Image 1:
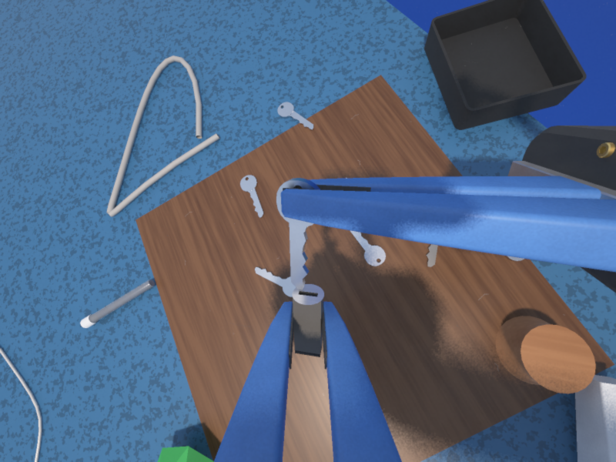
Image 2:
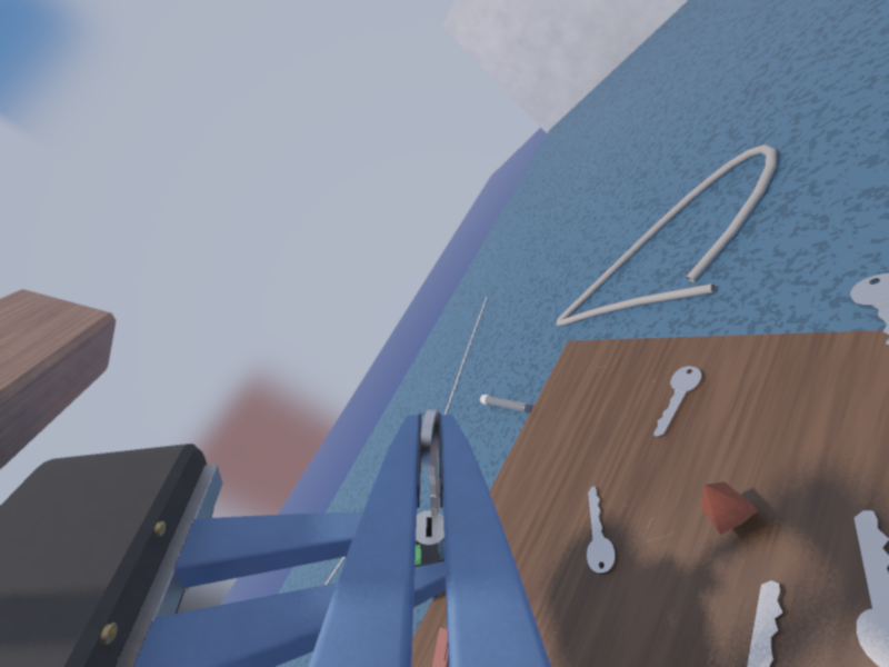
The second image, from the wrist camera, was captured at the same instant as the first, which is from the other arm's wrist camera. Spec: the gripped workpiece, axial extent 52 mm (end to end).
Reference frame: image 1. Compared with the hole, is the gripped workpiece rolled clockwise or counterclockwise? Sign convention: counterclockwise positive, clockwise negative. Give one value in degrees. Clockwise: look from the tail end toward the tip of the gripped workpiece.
-11

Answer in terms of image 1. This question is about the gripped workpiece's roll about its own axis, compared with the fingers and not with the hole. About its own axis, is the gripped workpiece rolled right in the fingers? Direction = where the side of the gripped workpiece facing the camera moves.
no

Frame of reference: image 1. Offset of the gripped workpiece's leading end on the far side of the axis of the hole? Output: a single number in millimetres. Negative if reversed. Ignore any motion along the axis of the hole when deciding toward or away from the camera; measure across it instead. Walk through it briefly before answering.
Image 1: tip at (300, 287), hole at (308, 293)
Image 2: tip at (435, 515), hole at (429, 526)
Let g be the gap along the axis, d the offset away from image 1's camera, and s the offset to the right in image 1
s ≈ -3.5 mm
In image 1 it looks 2.8 mm out along the axis: 0.77 g + 0.63 d + 0.01 s = 2.8
In image 2 it looks 2.5 mm across the axis (right is positive): 0.98 d + 0.21 s = 2.5
Solving: g = 1.0 mm, d = 3.3 mm
Answer: 3.3

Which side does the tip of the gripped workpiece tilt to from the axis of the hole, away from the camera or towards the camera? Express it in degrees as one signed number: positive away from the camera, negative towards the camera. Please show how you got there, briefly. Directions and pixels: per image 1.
If it were straight, the gripped workpiece would be seen about 52° from end-on
It's seen about 49° from end-on
Its tail end leans 52 - 49 = 3° towards the camera, so its tip points away from the camera
Answer: 3
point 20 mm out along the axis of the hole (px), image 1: (307, 256)
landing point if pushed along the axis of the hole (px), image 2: (435, 517)
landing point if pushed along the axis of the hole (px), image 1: (300, 289)

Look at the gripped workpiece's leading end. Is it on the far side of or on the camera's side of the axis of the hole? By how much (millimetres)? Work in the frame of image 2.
4.1 mm to the far side
